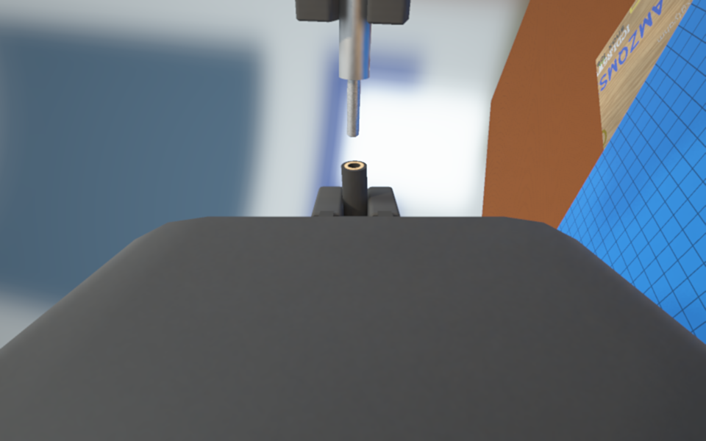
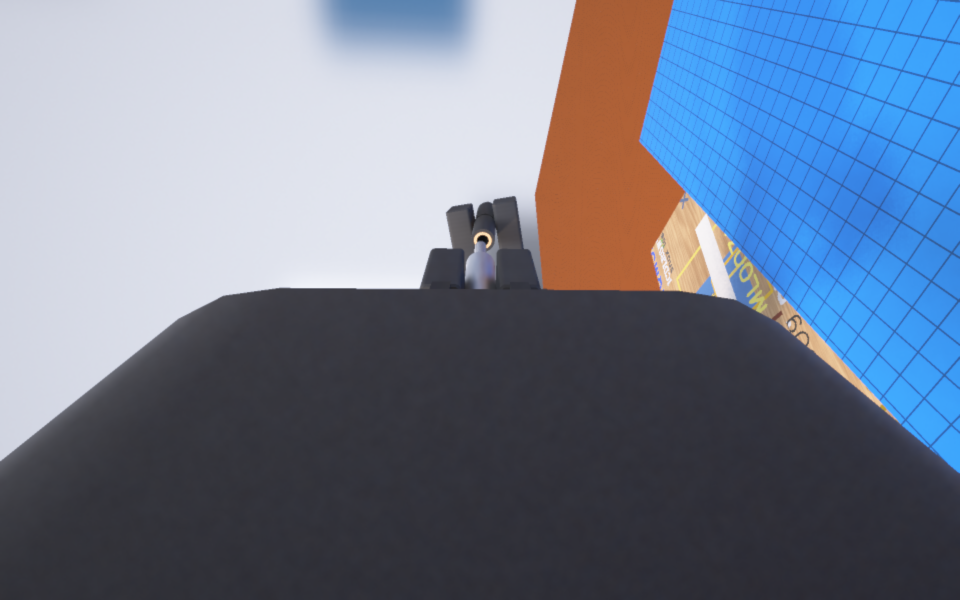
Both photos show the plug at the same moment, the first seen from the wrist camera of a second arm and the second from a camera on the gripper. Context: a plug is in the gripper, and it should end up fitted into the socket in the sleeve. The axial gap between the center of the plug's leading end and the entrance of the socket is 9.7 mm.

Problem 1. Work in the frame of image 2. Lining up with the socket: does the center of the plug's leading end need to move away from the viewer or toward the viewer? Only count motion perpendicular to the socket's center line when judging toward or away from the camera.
away

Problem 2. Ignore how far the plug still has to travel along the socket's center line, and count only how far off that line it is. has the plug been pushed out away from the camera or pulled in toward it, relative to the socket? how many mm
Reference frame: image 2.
pulled in toward the camera, 1.1 mm

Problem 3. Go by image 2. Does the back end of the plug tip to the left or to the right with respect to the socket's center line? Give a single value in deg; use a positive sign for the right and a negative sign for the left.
3

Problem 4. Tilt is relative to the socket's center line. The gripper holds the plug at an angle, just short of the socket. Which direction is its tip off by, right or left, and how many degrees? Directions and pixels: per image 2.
Left, 3 degrees

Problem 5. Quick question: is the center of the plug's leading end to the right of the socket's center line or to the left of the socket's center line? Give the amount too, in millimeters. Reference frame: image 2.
left, 0.5 mm
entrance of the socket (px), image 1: (354, 165)
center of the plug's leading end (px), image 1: (353, 136)
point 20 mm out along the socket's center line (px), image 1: (352, 104)
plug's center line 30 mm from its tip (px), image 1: (355, 30)
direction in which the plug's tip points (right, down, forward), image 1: [-0.02, 0.84, 0.54]
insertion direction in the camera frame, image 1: [0.03, 0.85, 0.53]
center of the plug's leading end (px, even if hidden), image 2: (480, 246)
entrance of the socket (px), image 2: (482, 240)
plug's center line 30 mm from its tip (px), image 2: (480, 280)
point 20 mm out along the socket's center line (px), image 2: (479, 259)
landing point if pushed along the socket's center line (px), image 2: (482, 237)
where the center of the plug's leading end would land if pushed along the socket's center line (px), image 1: (353, 164)
